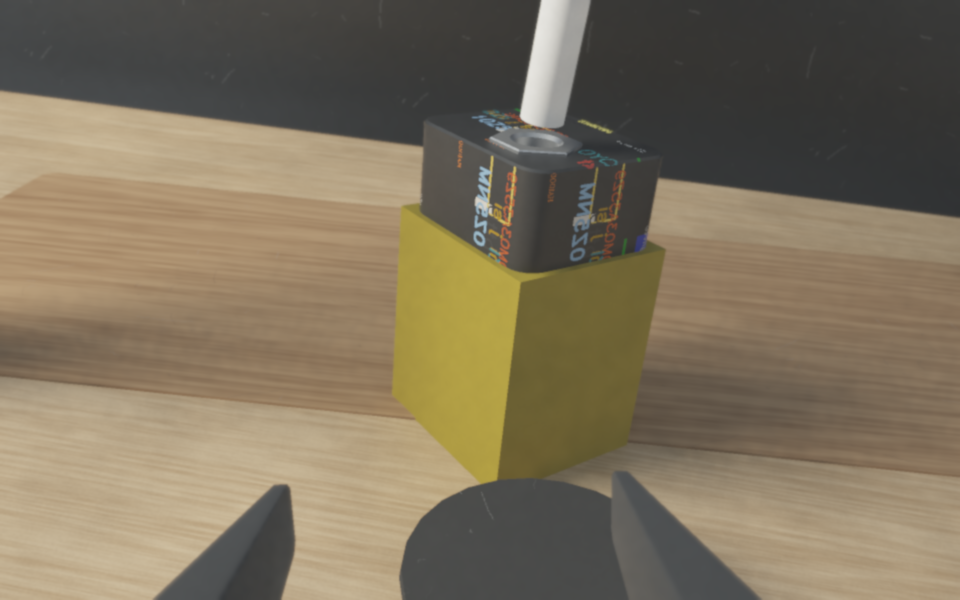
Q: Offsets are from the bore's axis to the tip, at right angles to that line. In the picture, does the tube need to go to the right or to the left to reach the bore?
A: It needs to go to the left.

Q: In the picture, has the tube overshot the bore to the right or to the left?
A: It has overshot to the right.

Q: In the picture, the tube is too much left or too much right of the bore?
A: Too much right

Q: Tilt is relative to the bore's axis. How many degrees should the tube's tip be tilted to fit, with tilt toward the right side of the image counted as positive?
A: 4°

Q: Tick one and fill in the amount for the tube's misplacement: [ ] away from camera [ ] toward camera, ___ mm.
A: Toward camera, 3 mm

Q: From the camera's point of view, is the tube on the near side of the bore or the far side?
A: The near side.

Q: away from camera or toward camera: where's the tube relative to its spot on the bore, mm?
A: toward camera, 3 mm

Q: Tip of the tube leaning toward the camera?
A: No

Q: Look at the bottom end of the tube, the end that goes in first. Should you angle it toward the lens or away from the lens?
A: toward
